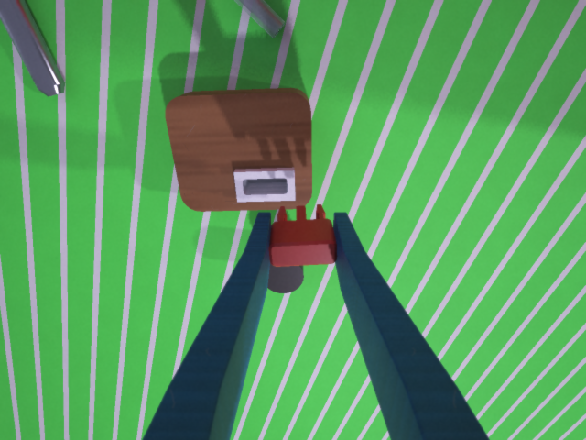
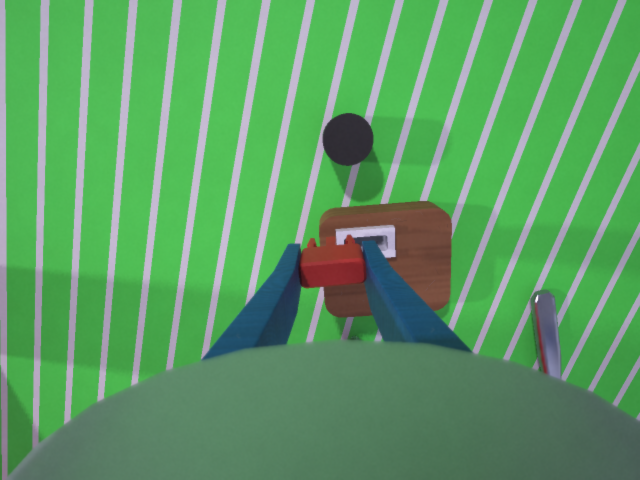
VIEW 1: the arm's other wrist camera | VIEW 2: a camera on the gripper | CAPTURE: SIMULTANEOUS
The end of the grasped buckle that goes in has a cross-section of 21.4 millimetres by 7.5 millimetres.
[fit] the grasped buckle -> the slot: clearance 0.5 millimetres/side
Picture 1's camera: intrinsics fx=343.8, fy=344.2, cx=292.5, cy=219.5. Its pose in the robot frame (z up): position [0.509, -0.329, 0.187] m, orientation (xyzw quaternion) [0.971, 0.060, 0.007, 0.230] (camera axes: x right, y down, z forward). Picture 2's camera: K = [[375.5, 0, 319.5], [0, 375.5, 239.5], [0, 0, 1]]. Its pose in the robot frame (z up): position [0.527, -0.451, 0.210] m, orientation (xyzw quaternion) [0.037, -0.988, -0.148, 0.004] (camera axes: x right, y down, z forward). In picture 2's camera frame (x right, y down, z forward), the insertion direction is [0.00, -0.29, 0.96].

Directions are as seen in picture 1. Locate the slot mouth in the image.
(265, 186)
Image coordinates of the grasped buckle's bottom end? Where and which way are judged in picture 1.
(301, 212)
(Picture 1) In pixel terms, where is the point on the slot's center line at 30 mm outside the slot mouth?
(259, 212)
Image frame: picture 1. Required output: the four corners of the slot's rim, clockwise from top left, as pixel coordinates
(242, 179), (287, 178), (287, 194), (243, 195)
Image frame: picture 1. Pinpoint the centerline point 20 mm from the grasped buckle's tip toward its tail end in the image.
(302, 233)
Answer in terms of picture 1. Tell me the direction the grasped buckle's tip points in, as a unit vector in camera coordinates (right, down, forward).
[0.00, -0.44, 0.90]
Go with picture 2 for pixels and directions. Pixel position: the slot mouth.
(365, 244)
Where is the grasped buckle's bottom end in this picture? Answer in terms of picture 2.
(331, 243)
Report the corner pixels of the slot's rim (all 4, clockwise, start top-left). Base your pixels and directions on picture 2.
(343, 238), (387, 234), (388, 250), (344, 253)
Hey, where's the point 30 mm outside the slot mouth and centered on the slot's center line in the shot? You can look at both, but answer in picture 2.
(373, 265)
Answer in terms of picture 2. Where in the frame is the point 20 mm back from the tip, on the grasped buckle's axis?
(331, 258)
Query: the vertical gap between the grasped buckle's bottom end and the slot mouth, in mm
17 mm
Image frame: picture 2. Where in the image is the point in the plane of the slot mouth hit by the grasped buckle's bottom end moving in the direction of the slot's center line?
(330, 234)
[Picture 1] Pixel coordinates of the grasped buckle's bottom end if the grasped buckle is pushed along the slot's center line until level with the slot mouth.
(300, 198)
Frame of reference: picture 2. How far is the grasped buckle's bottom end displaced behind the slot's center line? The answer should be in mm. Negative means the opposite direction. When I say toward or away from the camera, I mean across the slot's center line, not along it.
-10
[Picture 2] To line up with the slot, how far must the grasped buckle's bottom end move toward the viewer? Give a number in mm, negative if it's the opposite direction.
-10
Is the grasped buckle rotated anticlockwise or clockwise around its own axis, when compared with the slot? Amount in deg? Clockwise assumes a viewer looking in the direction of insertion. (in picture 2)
Anticlockwise, 1 deg
